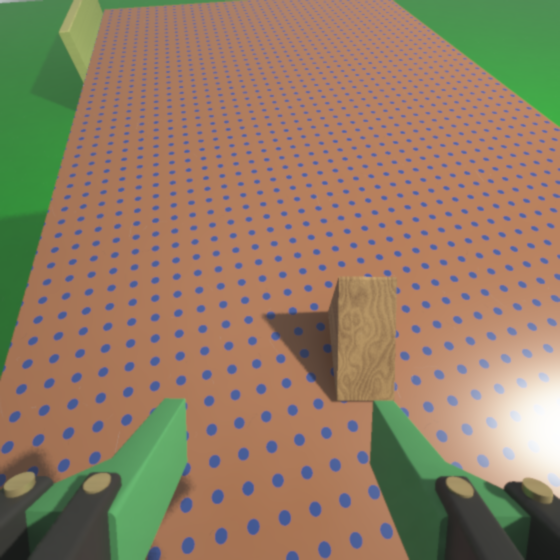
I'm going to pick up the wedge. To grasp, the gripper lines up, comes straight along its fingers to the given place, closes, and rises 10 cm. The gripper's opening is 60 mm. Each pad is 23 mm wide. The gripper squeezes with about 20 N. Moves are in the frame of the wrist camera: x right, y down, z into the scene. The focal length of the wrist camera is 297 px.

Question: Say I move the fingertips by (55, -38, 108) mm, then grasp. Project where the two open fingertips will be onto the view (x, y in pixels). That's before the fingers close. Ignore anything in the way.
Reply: (315, 295) and (402, 296)

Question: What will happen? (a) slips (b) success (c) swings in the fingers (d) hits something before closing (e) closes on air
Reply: b
